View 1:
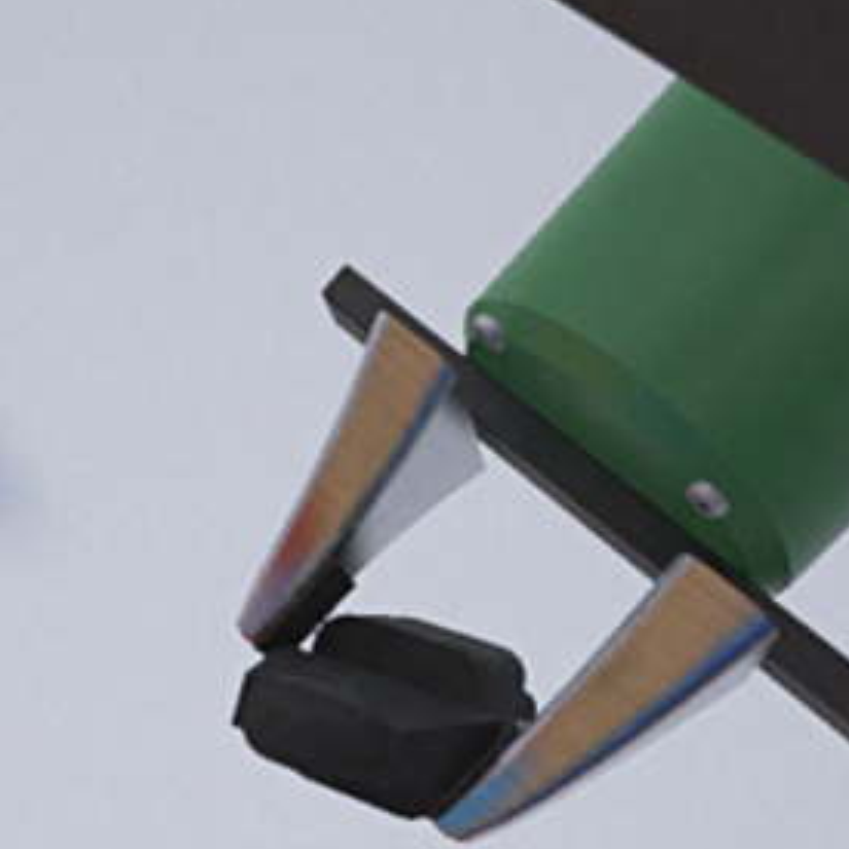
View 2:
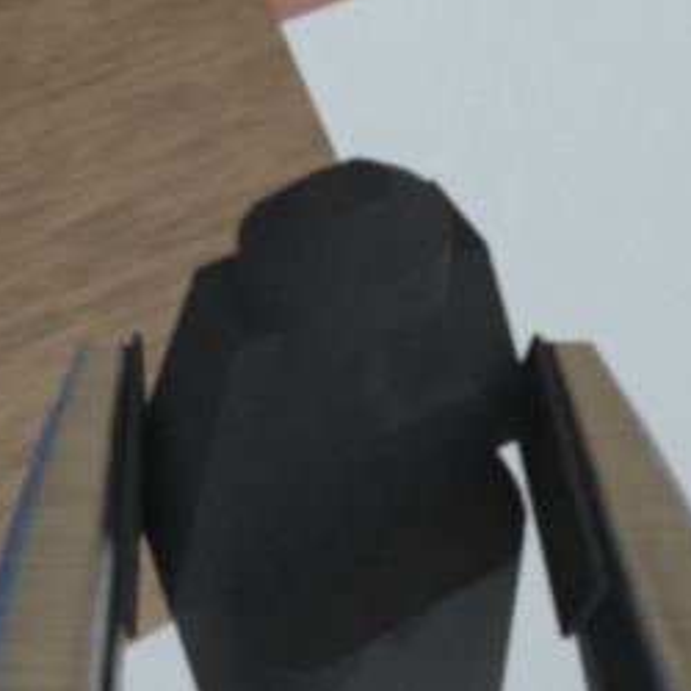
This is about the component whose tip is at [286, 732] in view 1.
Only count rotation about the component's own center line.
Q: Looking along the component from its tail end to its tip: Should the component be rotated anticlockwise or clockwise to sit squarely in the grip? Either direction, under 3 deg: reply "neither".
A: anticlockwise
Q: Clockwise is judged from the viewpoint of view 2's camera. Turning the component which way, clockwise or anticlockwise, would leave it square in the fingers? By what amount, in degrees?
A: clockwise, 23 deg
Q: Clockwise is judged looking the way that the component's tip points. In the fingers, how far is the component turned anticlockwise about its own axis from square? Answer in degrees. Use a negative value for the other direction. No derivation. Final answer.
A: -23
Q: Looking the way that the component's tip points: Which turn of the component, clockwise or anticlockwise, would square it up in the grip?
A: anticlockwise
